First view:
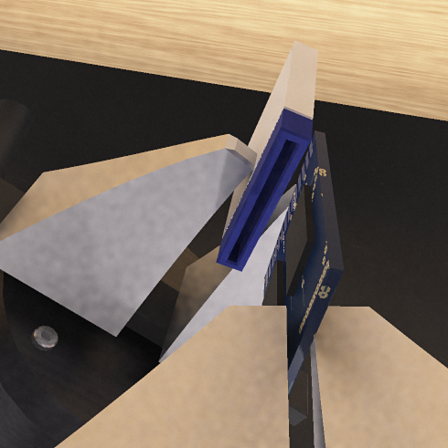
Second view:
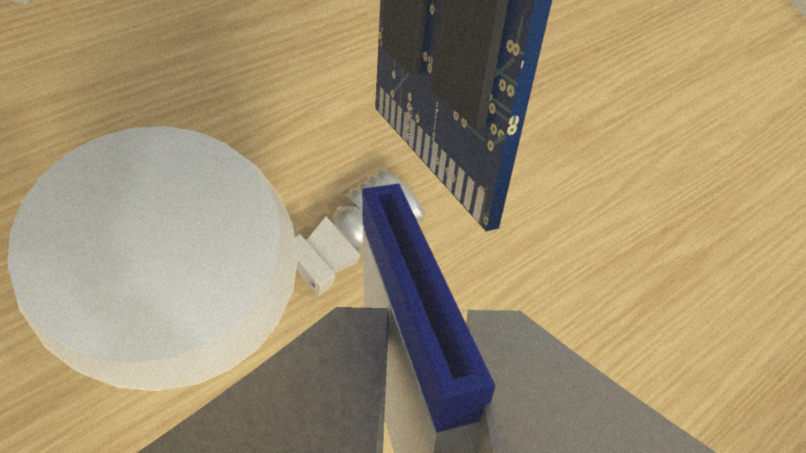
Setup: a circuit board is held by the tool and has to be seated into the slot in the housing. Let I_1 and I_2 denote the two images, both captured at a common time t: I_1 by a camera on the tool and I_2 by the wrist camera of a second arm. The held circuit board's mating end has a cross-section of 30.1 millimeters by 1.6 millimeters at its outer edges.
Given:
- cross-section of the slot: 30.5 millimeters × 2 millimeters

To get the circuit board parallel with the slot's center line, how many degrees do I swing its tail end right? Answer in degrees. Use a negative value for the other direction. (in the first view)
-4
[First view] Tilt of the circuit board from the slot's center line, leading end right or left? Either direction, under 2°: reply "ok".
Left
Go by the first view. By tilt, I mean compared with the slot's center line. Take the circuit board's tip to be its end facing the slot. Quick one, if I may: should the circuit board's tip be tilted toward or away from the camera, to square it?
Toward
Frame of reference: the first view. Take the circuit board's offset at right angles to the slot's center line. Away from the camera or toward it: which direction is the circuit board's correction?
Away from the camera.
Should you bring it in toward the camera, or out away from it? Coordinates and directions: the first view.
Out away from it
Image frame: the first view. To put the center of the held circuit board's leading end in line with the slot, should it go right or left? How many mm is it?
Left, 5.7 mm
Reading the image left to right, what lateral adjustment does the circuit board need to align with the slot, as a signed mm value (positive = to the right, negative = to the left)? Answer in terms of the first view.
-5.7 mm
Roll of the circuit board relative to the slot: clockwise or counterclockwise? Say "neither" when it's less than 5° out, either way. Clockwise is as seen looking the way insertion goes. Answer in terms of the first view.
Counterclockwise
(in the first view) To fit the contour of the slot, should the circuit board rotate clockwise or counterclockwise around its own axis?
Clockwise
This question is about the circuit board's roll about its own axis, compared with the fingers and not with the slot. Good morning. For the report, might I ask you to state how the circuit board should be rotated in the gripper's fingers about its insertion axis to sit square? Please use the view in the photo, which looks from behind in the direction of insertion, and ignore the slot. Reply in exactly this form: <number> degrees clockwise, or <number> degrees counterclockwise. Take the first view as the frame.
15 degrees counterclockwise
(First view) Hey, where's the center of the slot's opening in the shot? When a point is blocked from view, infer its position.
(259, 207)
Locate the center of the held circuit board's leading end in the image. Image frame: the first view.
(291, 211)
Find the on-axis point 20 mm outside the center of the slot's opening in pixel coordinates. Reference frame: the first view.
(244, 285)
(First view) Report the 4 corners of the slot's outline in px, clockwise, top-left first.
(286, 140), (297, 144), (236, 264), (226, 261)
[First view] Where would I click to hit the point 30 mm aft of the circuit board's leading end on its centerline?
(296, 357)
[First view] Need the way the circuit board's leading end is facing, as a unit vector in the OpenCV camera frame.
[0.01, -0.57, 0.82]
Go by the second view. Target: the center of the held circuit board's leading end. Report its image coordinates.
(426, 160)
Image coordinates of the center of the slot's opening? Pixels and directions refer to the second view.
(416, 267)
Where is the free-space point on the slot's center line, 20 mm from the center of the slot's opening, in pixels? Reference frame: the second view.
(428, 118)
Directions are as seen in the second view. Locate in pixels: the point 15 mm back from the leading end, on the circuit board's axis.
(441, 34)
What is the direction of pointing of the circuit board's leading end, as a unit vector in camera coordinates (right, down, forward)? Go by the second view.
[-0.08, 0.80, 0.60]
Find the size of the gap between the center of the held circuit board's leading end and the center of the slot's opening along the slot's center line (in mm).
9.1 mm
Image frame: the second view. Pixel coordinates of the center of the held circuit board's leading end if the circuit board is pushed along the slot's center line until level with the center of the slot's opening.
(422, 217)
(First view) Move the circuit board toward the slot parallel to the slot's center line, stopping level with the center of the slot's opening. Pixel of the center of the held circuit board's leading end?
(295, 179)
